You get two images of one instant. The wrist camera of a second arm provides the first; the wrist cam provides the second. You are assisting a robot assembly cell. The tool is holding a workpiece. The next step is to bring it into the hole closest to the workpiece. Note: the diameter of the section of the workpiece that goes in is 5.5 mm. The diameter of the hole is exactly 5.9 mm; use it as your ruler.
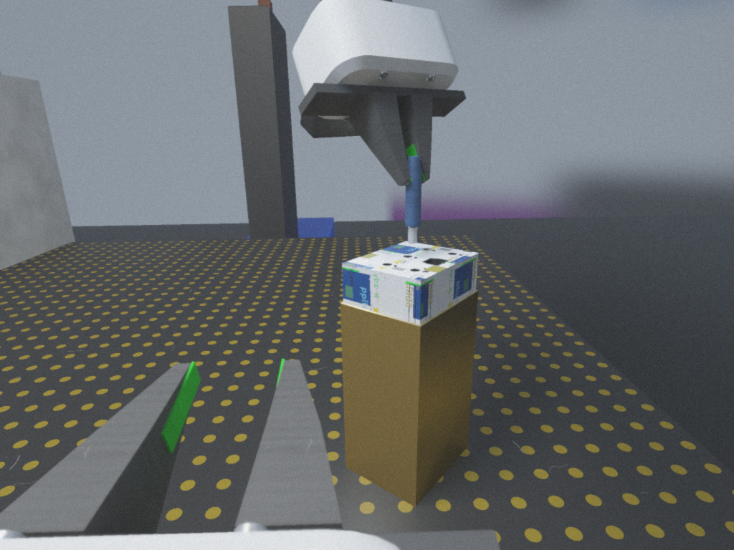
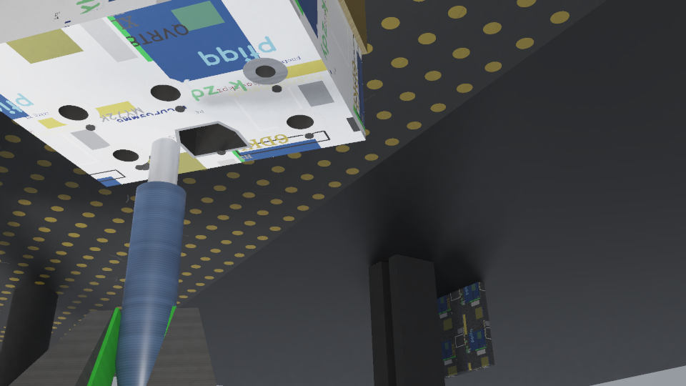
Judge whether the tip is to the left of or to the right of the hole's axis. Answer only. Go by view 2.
Right
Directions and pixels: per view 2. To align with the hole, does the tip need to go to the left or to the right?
Left
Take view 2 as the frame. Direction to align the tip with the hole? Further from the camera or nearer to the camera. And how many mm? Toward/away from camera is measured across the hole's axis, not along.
Nearer, 3.9 mm
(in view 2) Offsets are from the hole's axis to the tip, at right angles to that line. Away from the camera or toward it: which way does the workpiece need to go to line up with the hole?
toward
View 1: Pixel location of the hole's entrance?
(407, 256)
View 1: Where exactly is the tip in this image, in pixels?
(412, 243)
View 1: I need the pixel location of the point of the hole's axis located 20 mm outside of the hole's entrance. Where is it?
(408, 224)
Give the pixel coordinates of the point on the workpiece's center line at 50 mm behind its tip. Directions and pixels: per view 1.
(414, 157)
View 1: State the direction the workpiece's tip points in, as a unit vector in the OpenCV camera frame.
[0.01, 0.95, 0.32]
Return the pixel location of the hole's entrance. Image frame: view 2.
(165, 93)
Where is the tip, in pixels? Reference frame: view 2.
(166, 142)
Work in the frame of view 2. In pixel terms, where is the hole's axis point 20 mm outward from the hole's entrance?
(155, 182)
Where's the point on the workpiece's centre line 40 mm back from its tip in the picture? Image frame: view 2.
(145, 344)
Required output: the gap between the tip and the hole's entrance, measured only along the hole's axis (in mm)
9.0 mm
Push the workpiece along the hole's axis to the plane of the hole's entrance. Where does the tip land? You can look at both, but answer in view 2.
(170, 104)
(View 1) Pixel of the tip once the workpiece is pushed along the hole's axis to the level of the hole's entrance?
(412, 257)
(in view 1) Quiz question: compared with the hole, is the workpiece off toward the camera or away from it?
Toward it
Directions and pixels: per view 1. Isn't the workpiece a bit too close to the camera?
Yes
